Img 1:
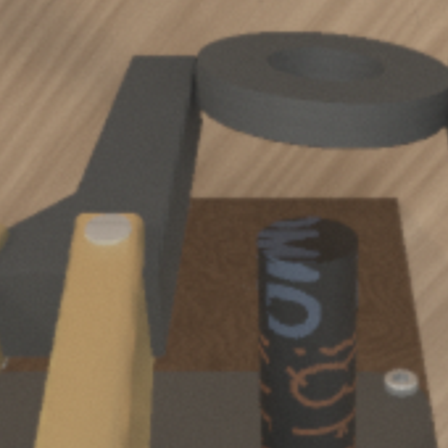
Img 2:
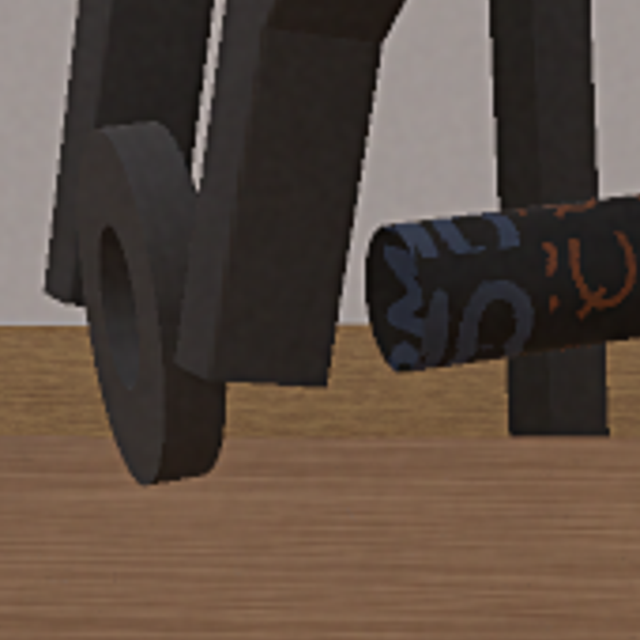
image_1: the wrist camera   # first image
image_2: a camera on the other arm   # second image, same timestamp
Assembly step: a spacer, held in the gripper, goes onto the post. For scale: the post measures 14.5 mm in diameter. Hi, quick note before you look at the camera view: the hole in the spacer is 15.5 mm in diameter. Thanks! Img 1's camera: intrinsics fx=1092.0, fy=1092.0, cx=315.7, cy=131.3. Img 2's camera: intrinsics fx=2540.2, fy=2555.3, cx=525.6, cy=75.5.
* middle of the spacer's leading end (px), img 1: [322, 105]
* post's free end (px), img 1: [307, 239]
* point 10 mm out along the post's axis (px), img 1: [307, 174]
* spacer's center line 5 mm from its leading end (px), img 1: [325, 69]
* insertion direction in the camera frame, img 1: [0.00, 0.93, 0.37]
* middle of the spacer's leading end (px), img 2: [178, 297]
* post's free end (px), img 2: [393, 299]
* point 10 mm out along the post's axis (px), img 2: [297, 312]
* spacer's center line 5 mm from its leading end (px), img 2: [126, 305]
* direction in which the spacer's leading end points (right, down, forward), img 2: [0.93, -0.12, 0.36]
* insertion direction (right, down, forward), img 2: [0.90, -0.09, 0.44]
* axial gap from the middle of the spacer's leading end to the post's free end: 21.1 mm
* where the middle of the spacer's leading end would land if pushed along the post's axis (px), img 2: [383, 271]
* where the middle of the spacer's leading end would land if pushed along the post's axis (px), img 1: [321, 247]
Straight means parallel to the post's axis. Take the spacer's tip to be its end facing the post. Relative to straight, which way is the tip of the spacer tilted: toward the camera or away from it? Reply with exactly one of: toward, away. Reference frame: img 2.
toward
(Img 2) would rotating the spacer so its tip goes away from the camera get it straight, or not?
yes
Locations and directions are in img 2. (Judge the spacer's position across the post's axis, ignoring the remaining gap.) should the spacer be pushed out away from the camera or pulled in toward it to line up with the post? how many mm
pulled in toward the camera, 1.5 mm
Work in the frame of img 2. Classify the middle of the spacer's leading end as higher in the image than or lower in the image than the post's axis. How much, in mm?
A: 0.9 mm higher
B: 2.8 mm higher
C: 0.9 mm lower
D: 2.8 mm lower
B
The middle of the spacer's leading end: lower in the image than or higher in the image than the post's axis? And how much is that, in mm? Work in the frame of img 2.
2.8 mm higher
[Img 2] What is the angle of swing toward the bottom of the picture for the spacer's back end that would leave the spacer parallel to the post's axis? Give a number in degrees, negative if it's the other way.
-1
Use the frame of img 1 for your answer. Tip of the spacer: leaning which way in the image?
Left
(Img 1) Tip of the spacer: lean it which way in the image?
Right
